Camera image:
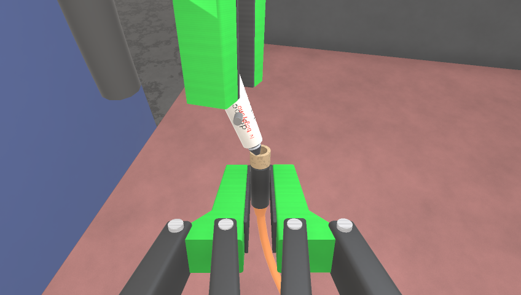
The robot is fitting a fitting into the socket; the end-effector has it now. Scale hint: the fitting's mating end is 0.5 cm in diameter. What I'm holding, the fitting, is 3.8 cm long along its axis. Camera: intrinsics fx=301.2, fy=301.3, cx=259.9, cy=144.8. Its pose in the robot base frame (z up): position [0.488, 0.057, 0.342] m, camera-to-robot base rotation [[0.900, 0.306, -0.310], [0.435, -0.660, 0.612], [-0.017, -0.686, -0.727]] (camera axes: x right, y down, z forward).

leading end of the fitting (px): (257, 153)
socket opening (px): (260, 150)
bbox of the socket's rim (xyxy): [252, 146, 267, 154]
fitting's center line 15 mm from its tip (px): (243, 120)
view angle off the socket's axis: 55°
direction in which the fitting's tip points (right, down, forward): [0.34, 0.83, 0.44]
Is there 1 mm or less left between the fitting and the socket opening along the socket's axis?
yes
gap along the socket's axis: 0.5 mm
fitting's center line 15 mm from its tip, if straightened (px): (257, 119)
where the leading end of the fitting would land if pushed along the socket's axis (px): (257, 154)
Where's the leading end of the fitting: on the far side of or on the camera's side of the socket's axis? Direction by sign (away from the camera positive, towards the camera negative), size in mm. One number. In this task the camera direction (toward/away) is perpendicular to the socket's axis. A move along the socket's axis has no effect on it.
-3.1
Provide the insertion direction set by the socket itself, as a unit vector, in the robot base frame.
[0.08, -0.21, -0.97]
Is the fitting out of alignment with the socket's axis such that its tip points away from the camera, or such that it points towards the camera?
towards
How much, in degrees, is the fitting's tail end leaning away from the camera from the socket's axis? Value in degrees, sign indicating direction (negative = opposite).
6
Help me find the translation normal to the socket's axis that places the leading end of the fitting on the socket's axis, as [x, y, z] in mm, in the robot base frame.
[-0.4, 3.1, -0.7]
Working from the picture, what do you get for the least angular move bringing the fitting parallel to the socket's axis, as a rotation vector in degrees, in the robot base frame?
[-4, 20, -5]
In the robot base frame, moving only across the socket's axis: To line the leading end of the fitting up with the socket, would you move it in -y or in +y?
+y
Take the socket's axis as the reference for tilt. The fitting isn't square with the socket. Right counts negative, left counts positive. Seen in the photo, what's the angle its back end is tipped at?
20°
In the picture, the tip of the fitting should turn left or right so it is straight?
left
